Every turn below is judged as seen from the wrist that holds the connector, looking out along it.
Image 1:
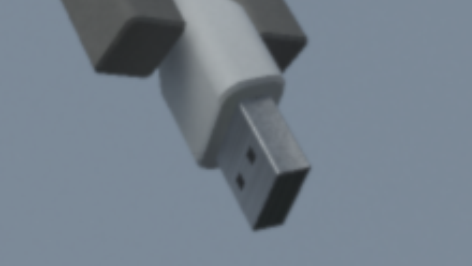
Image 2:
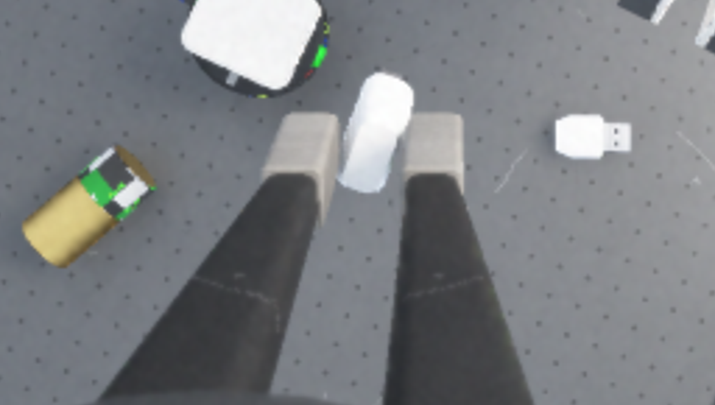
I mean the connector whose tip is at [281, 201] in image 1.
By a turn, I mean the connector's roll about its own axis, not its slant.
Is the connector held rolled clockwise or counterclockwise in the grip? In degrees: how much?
21.5° clockwise
